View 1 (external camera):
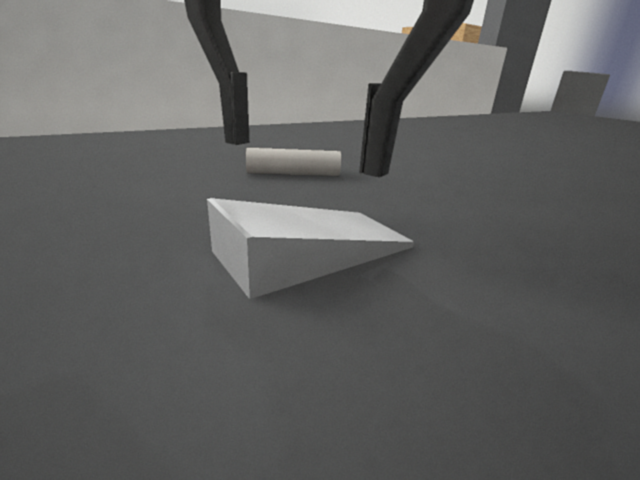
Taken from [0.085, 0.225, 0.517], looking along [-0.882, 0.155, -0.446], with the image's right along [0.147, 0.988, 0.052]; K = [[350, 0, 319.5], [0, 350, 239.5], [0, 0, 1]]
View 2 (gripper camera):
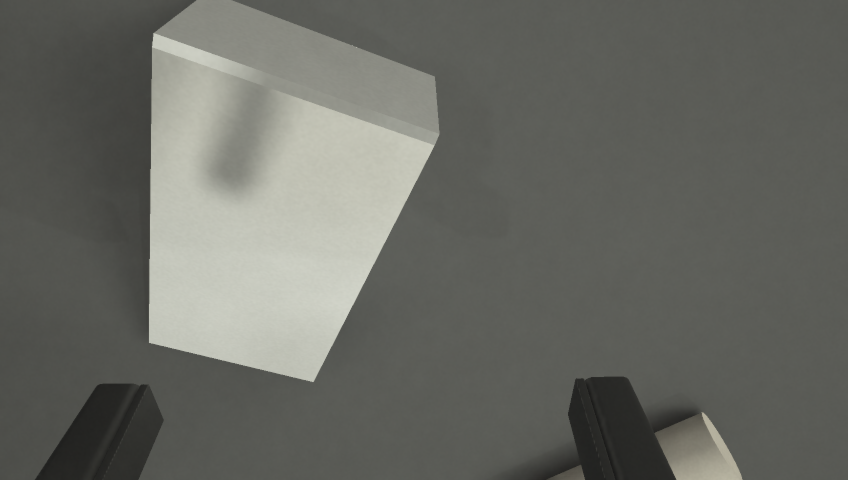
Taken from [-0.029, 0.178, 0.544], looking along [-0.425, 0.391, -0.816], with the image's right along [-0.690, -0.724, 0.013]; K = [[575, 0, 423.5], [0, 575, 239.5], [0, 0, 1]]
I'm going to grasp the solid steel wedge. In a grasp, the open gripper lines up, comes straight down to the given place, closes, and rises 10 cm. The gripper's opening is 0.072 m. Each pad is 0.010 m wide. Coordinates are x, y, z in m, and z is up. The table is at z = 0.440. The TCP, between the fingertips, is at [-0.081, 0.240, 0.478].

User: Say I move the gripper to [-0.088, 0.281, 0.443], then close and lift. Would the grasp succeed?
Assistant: No

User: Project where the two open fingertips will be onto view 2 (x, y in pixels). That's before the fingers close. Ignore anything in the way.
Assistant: [146, 376] and [427, 372]

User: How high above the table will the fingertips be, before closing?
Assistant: 0.003 m

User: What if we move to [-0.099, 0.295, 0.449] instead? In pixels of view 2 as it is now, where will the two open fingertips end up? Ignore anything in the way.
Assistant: [144, 440] and [416, 436]
